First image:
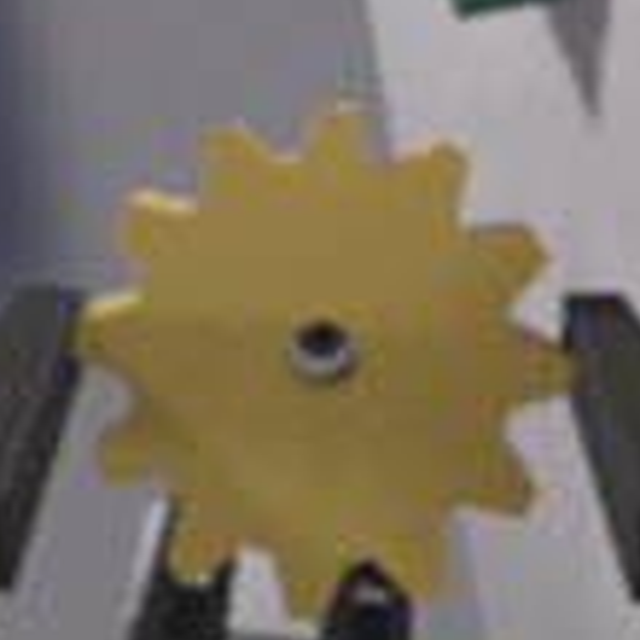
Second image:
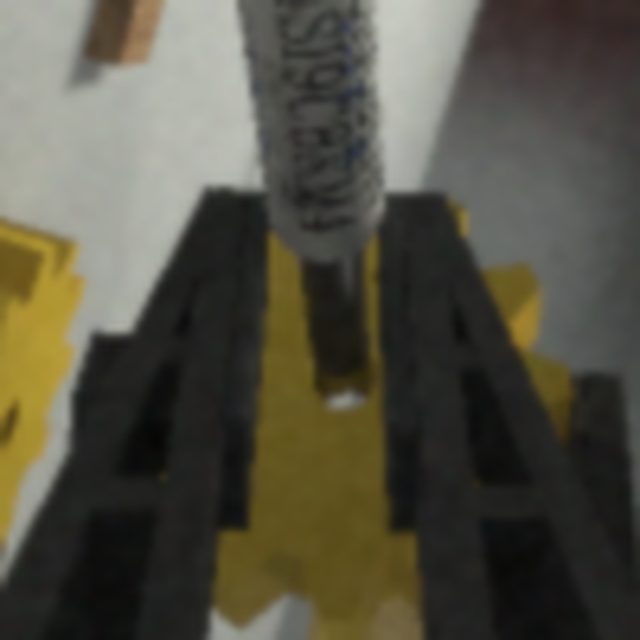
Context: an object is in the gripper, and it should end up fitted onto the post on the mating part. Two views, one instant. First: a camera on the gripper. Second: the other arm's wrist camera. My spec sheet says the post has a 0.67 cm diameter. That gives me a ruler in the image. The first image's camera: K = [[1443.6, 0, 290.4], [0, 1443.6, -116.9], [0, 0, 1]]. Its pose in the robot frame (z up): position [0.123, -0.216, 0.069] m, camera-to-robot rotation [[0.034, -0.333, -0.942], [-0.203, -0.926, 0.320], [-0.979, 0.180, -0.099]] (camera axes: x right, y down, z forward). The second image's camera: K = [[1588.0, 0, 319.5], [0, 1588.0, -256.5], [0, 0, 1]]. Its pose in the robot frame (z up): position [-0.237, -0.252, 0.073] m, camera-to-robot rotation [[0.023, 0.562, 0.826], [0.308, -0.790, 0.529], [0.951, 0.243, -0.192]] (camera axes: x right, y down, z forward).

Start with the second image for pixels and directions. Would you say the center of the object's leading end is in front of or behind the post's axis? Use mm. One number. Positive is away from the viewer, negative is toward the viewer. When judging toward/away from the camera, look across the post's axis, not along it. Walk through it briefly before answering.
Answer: Leading end at x=344, y=375, post at x=340, y=353
Gap along the axis ≈ 8.1 mm
Pushed straight on, it lands at x=341, y=343
Its miss has a component of 9.3 px away from the viewer
Scale that way ≈ 8.78 px/mm
Offset = 9.3 / 8.78 = 1.1 mm
Final answer: +1.1
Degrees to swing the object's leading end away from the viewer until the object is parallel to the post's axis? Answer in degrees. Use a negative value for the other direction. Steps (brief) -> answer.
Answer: Leading end at x=344, y=375
10 mm back along its center line: x=348, y=413
If it were straight, that would be at x=348, y=412
The difference has a component of 0.4 px toward the viewer
At about 8.42 px/mm, that's 0.4 / 8.42 = 0.0 mm
Its back end leans asin(0.0 / 10) = 0° that way
Final answer: 0
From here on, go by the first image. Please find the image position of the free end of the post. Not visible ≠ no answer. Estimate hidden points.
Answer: x=321, y=333
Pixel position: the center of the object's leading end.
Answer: x=321, y=335
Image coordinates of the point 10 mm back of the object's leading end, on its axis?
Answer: x=321, y=351
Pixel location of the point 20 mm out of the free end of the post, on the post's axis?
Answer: x=321, y=365
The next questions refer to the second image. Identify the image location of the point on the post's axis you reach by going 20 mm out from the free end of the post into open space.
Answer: x=348, y=428
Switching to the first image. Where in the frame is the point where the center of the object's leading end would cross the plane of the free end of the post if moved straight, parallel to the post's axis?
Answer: x=321, y=323
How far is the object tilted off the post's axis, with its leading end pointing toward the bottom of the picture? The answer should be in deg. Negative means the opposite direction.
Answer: 0
